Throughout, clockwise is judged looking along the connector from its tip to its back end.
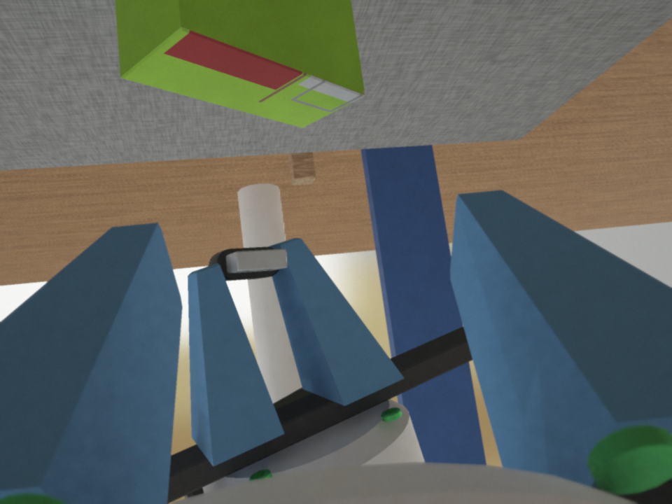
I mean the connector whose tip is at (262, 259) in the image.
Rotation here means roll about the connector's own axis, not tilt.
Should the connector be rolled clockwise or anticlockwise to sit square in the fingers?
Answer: Anticlockwise
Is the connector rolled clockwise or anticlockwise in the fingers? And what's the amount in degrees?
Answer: Clockwise, 15°
